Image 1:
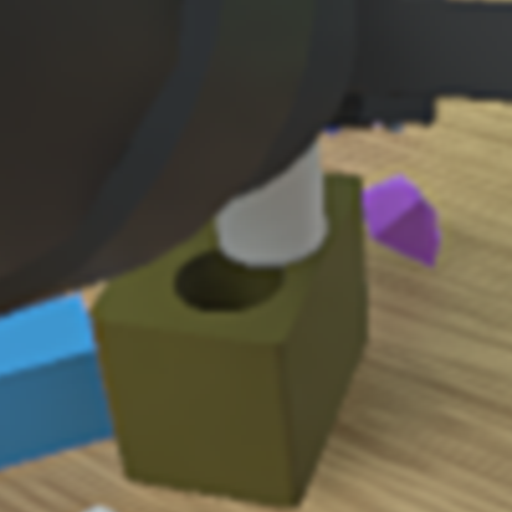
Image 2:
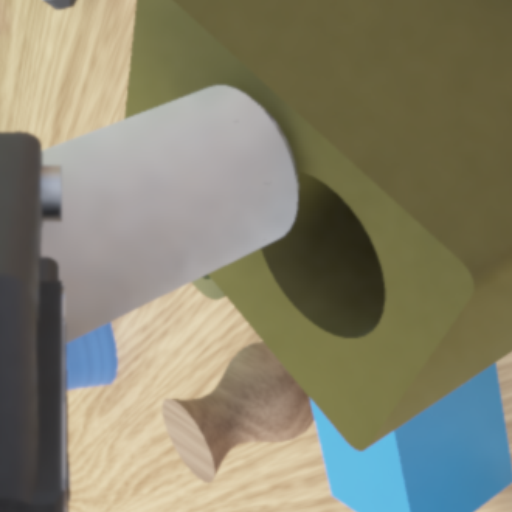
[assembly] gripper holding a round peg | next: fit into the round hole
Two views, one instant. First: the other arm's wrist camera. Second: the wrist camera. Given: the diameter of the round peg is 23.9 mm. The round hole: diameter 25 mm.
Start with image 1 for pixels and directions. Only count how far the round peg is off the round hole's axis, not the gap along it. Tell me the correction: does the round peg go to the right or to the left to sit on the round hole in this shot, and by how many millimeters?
To the left, 10 millimeters
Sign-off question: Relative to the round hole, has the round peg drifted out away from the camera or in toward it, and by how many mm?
Out away from the camera, 12 mm
